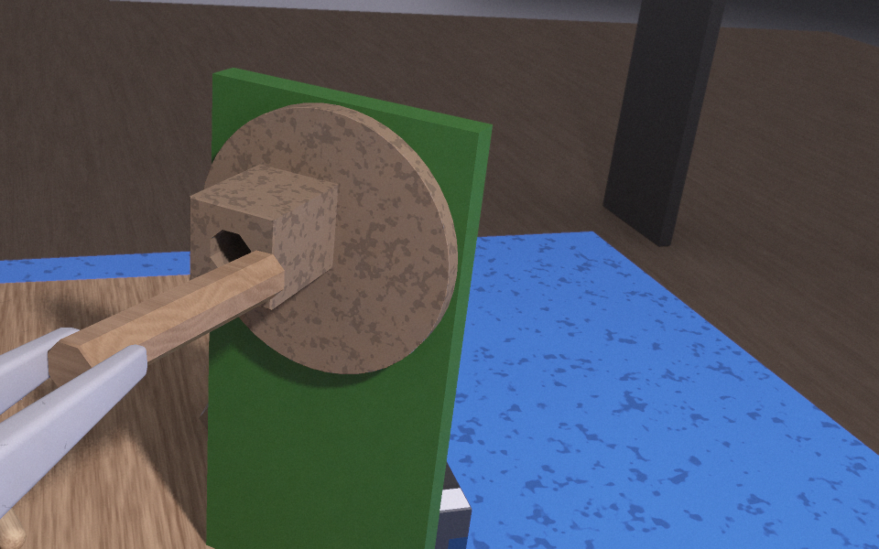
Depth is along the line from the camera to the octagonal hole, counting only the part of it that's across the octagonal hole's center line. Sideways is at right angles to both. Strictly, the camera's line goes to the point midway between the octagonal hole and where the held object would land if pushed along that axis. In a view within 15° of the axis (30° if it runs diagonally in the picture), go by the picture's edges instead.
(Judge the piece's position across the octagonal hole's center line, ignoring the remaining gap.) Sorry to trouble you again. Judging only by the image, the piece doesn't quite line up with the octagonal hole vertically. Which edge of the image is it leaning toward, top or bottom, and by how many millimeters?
Bottom, 9.1 mm

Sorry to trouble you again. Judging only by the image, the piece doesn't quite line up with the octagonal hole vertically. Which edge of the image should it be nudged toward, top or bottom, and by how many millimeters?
Top, 9.1 mm

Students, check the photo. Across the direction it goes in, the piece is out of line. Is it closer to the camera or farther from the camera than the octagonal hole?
Closer

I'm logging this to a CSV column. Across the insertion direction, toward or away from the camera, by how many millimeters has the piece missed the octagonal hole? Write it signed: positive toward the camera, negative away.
9.1

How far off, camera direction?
9.1 mm too close to the camera.

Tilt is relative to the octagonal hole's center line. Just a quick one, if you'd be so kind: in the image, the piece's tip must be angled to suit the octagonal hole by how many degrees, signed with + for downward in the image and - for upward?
-4°

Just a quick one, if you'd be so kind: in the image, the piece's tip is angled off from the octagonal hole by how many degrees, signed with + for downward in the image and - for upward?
+4°

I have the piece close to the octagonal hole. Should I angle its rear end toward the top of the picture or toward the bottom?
Bottom
